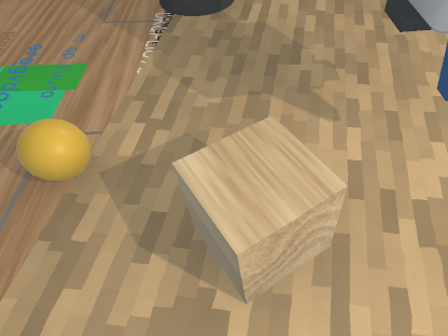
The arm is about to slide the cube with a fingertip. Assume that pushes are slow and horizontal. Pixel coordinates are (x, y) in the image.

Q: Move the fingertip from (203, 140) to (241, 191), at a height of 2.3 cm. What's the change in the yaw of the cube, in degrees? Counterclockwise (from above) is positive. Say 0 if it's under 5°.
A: 0
